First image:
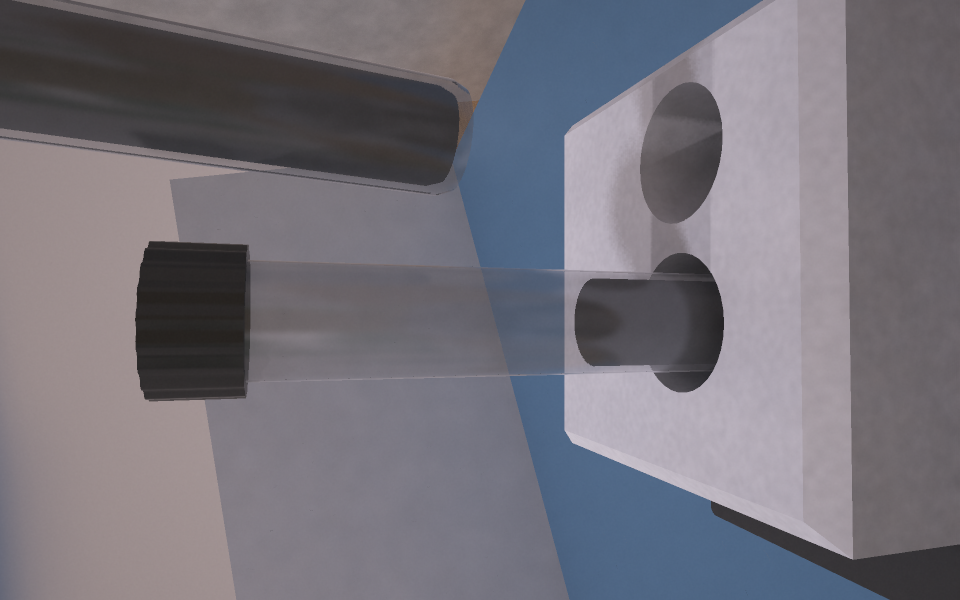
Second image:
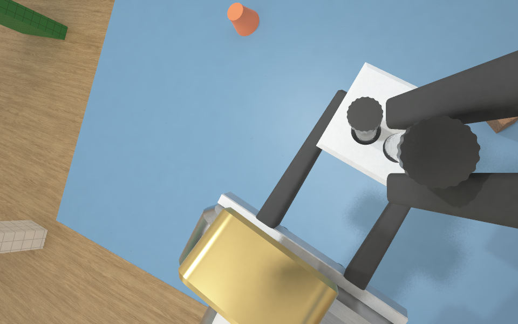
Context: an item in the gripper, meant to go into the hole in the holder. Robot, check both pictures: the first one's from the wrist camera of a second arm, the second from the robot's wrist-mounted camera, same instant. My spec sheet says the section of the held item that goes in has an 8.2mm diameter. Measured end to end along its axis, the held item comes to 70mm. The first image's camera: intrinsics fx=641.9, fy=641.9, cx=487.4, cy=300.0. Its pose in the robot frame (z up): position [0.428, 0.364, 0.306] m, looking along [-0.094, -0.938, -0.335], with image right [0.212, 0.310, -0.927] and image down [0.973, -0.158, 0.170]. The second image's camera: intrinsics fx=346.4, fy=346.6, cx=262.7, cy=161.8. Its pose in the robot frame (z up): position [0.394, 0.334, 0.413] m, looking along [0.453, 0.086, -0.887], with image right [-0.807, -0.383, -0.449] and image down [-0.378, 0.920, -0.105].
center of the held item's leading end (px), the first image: (454, 140)
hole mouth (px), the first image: (677, 154)
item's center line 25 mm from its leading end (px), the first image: (39, 71)
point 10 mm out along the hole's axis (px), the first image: (568, 143)
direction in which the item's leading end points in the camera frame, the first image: [0.92, 0.06, 0.38]
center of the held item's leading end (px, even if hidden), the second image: (397, 146)
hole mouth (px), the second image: (398, 147)
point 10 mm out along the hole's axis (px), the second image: (400, 145)
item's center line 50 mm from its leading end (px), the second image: (418, 149)
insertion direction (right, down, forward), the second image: [0.29, 0.03, 0.96]
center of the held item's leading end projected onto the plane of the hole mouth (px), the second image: (393, 150)
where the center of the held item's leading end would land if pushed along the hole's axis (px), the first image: (689, 162)
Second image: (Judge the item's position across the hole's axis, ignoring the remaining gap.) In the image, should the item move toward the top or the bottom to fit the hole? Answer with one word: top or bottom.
top
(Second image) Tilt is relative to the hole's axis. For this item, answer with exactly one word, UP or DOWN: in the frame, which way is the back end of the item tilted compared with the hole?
DOWN
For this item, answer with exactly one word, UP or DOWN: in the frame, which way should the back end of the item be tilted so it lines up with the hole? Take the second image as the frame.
UP
